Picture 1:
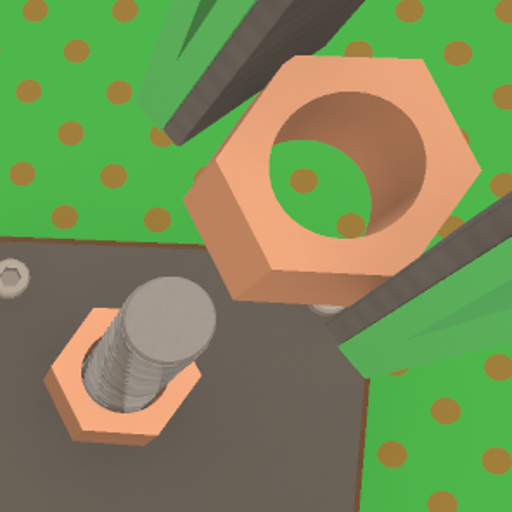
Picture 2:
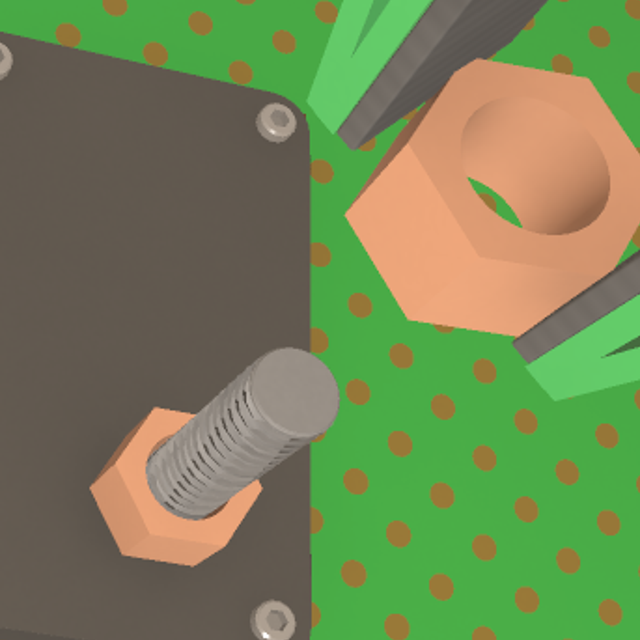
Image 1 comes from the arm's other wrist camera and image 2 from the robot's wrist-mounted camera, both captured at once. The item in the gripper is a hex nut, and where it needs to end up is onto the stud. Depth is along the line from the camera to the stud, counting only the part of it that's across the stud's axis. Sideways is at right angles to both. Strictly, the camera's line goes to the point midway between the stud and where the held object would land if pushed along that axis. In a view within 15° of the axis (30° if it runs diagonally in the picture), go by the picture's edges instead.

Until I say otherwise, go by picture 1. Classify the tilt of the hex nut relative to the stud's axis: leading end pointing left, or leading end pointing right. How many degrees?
Left, 3°

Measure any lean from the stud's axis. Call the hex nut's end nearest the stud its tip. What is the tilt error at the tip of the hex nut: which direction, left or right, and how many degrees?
Left, 3°

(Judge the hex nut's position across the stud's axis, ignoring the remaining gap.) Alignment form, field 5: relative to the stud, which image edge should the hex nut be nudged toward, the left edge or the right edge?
Left edge

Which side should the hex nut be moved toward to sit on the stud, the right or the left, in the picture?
left

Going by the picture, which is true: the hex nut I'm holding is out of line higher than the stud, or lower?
higher

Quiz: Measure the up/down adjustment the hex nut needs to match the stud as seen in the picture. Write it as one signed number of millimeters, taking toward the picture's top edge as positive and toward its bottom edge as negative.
-1.0 mm

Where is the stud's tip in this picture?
[169, 319]

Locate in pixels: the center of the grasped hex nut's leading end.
[299, 206]

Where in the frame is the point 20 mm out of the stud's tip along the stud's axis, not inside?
[222, 257]

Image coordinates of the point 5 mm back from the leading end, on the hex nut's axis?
[326, 183]

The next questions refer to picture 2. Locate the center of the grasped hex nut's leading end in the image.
[459, 235]

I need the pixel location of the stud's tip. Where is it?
[296, 390]

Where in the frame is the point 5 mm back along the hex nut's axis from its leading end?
[502, 195]

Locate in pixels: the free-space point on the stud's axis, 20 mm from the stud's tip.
[425, 287]

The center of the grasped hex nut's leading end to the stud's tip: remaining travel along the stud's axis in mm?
28.8 mm

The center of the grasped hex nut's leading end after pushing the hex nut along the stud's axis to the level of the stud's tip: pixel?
[264, 397]

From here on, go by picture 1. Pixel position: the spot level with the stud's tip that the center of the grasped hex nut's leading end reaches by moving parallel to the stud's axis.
[204, 308]
